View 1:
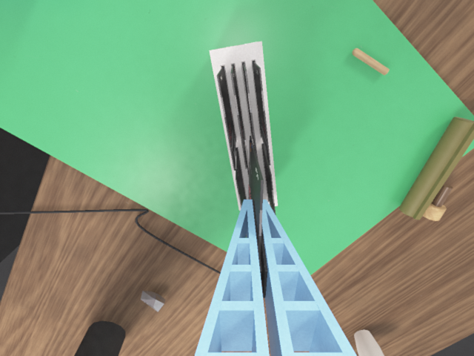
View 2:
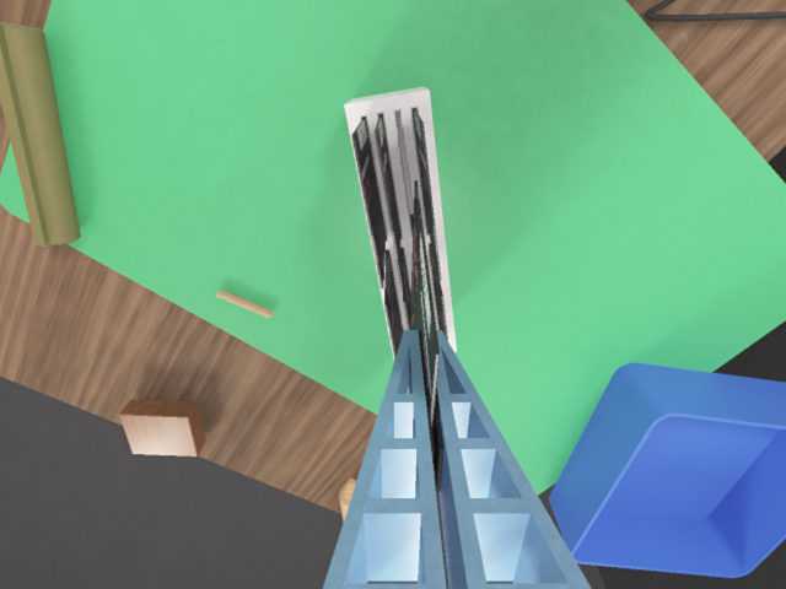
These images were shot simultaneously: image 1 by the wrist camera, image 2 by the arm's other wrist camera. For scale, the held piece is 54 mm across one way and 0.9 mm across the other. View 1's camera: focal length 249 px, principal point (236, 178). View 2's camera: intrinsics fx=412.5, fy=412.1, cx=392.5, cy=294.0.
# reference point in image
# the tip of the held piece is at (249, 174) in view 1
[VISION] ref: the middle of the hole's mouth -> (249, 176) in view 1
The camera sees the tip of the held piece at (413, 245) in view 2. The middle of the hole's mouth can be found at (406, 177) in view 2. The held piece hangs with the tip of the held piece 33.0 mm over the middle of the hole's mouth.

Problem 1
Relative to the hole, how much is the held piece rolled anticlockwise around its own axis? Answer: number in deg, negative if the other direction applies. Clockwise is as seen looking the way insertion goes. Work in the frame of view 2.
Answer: -9
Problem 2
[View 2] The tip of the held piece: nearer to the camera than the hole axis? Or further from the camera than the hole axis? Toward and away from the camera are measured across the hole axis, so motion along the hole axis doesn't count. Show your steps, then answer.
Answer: View 2: tip at (413, 245), hole at (406, 177)
View 1: tip at (249, 174), hole at (249, 176)
Let g be the gap along the axis, d the offset away from view 2's camera, and s the offset to the right in view 2
s ≈ -0.5 mm
In view 2 it looks 26.1 mm out along the axis: 0.22 g + 0.98 d + 0.01 s = 26.1
In view 1 it looks -1.5 mm out along the axis: 0.47 g - 0.88 d + 0.03 s = -1.5
Solving: g = 32.9 mm, d = 19.3 mm
Answer: Further
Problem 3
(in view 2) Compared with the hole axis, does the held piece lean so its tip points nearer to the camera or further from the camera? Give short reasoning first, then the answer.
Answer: Tip at (413, 245)
30 mm back along its center line: (417, 291)
If it were straight, that would be at (417, 279)
The difference has a component of 12.3 px further from the camera
At about 2.66 px/mm, that's 12.3 / 2.66 = 4.6 mm
Its rear end leans asin(4.6 / 30) = 9° that way, so its tip points nearer to the camera
Answer: Nearer
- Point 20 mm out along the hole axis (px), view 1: (250, 188)
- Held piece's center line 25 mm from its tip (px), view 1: (251, 188)
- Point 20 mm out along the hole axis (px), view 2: (407, 189)
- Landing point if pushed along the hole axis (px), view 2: (410, 219)
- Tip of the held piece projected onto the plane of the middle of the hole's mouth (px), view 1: (247, 155)
